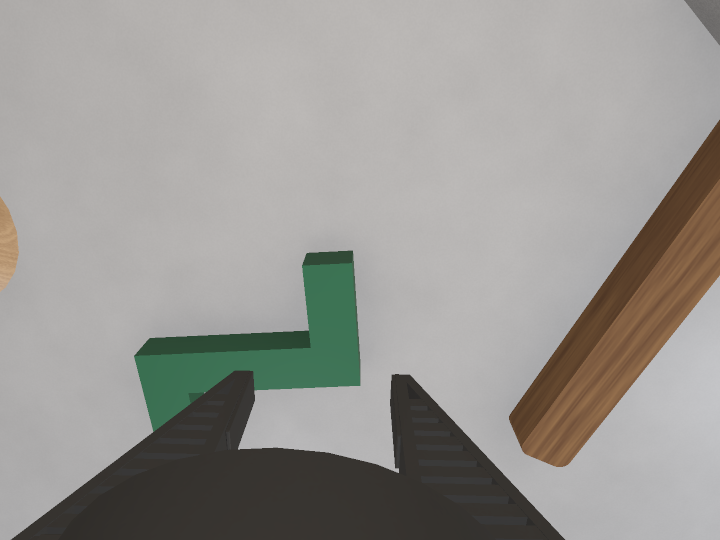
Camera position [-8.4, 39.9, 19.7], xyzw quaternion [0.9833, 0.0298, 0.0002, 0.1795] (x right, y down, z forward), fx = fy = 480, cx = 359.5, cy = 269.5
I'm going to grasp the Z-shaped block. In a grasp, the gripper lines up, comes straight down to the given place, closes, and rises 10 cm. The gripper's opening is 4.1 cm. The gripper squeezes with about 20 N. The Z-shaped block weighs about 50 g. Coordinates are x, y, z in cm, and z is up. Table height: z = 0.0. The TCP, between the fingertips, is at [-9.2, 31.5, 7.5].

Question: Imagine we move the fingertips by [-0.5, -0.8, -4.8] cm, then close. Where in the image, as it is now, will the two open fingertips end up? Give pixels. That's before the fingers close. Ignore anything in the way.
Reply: [269, 332] and [371, 334]

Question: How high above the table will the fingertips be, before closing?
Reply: 2.7 cm

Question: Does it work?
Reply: No

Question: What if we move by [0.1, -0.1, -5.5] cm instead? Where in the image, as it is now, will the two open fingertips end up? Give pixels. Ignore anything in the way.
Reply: [286, 309] and [387, 311]

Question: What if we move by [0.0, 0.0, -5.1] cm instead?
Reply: [281, 311] and [384, 314]

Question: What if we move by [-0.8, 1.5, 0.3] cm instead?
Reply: [222, 346] and [367, 349]

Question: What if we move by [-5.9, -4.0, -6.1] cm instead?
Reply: [152, 375] and [244, 377]

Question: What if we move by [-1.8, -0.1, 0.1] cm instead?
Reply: [194, 387] and [332, 391]

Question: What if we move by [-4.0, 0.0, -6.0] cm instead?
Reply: [188, 296] and [286, 298]

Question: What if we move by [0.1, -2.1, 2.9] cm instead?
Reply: [234, 518] and [392, 522]
